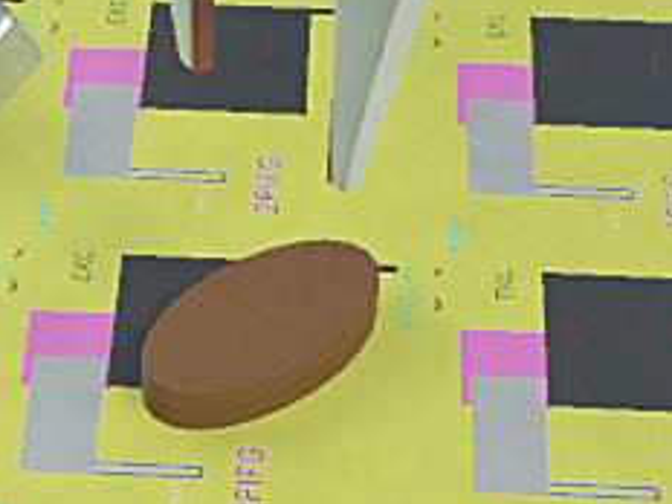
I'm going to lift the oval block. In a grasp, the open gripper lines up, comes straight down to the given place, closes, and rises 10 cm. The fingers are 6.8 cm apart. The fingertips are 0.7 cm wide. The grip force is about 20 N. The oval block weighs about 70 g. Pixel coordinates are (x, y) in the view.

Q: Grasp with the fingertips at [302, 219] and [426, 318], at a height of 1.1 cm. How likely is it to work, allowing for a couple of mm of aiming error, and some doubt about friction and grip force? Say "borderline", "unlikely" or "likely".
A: unlikely
